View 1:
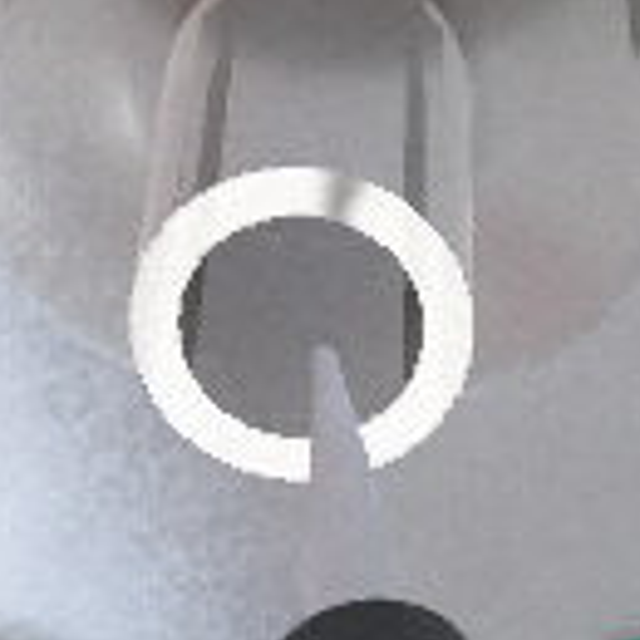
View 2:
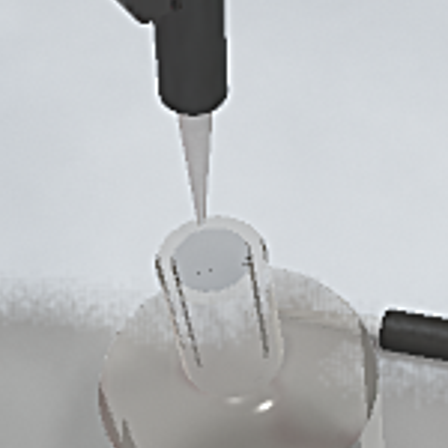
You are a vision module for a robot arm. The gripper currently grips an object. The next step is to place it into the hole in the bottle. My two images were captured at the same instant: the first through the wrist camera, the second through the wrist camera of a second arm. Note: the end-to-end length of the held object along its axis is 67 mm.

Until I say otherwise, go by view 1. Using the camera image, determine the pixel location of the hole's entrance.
(301, 329)
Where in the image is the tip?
(324, 354)
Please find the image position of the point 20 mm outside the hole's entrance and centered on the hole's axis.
(288, 514)
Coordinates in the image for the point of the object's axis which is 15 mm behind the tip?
(346, 508)
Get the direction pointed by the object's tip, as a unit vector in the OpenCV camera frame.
[-0.10, -0.69, 0.71]
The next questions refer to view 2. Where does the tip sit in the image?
(201, 223)
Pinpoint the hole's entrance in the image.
(211, 259)
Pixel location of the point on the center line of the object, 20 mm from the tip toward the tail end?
(196, 139)
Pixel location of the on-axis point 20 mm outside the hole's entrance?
(194, 185)
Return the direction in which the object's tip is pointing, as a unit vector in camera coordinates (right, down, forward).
[-0.04, 0.61, 0.79]
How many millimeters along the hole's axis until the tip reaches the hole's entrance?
7 mm
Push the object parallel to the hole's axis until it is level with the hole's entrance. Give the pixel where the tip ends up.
(206, 247)
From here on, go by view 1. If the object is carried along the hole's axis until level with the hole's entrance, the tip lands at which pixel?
(327, 293)
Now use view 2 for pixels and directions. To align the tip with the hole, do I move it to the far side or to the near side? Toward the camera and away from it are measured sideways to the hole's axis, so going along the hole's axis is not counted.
near side
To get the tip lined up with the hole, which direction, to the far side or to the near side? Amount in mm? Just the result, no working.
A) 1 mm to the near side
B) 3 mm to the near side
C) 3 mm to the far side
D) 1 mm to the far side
B
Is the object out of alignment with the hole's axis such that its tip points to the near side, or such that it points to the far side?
near side
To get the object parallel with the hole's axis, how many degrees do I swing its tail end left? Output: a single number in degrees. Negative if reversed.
+6
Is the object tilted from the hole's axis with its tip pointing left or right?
left
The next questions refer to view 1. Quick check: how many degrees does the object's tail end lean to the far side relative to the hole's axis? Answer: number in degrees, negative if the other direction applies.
+2
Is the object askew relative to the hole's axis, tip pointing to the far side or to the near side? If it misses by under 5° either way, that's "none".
none
